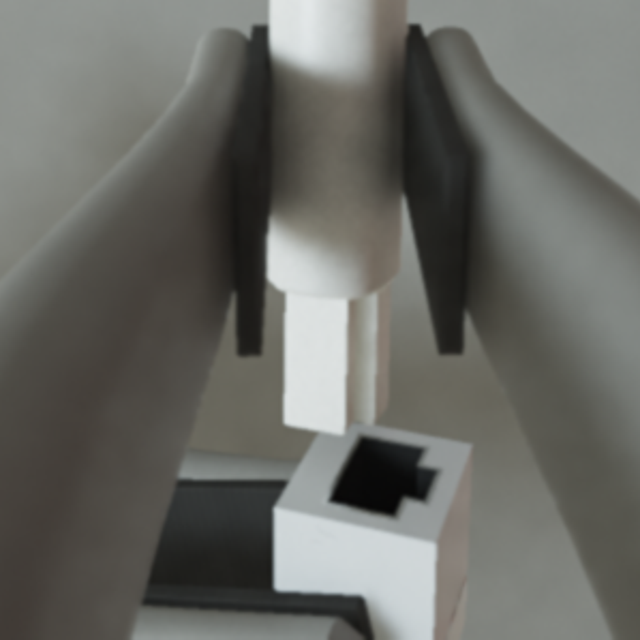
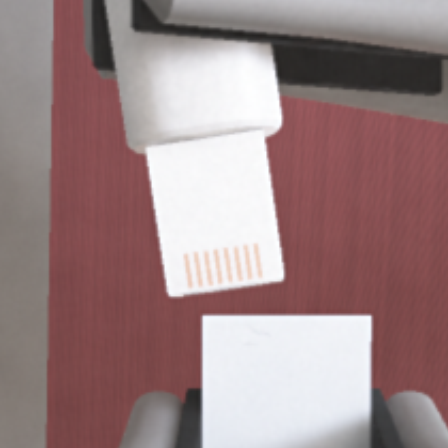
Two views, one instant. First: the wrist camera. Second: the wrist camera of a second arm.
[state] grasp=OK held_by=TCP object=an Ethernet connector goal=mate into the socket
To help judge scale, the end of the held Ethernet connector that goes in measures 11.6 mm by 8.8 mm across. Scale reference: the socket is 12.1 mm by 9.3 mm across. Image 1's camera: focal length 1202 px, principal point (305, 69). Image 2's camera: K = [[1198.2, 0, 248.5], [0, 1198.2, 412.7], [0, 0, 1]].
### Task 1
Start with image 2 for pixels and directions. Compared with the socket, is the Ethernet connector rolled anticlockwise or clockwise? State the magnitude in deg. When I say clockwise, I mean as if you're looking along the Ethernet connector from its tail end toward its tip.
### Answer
2° clockwise
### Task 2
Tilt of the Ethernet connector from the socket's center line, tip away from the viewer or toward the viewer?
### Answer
away
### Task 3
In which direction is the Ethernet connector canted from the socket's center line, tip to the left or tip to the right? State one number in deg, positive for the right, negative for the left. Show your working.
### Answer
Tip at (227, 288)
20 mm back along its center line: (198, 90)
If it were straight, that would be at (227, 89)
The difference has a component of 29.0 px to the left
At about 9.95 px/mm, that's 29.0 / 9.95 = 2.9 mm
Its tail end leans asin(2.9 / 20) = 8° that way, so its tip points to the right
Answer: 8
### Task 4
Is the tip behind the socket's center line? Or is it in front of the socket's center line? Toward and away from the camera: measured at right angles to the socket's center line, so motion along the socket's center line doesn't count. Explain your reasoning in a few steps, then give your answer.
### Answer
Image 2: tip at (227, 288), socket at (284, 317)
Image 1: tip at (332, 409), socket at (377, 474)
Let g be the gap along the axis, d the offset away from image 2's camera, and s the offset to the right in image 2
s ≈ -5.9 mm
In image 2 it looks 2.9 mm out along the axis: 1.0 g - 0.02 d = 2.9
In image 1 it looks -5.0 mm across the axis (right is positive): 0.96 d - 0.28 s = -5.0
Solving: g = 2.8 mm, d = -6.9 mm
Answer: in front
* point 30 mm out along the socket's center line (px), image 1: (381, 207)
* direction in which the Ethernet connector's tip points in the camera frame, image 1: [-0.01, 0.99, 0.15]
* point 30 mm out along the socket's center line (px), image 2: (284, 33)
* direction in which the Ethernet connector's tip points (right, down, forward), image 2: [0.15, 0.99, 0.09]
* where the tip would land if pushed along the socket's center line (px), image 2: (227, 316)
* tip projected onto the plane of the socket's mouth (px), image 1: (332, 431)
